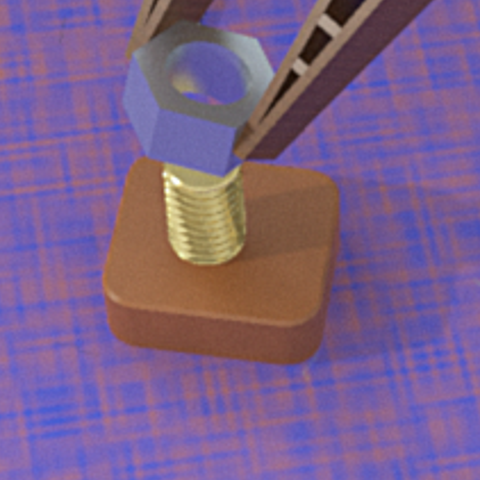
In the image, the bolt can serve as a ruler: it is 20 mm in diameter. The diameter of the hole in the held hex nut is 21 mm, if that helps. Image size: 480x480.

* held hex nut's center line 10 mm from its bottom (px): [203, 93]
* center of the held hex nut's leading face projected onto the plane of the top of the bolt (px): [199, 161]
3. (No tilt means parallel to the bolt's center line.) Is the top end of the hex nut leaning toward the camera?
No
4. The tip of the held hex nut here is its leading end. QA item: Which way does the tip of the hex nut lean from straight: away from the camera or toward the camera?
The tip leans 4° toward the camera.
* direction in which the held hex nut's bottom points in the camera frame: [-0.27, 0.58, 0.77]
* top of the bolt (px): [202, 159]
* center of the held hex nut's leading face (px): [196, 123]
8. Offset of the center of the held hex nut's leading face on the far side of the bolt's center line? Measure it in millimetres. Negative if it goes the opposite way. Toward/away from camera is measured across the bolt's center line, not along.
-0.5
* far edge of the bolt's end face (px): [200, 131]
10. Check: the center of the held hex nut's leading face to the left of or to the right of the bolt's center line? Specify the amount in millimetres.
0.8 mm left
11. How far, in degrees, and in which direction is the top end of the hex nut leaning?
13° to the right
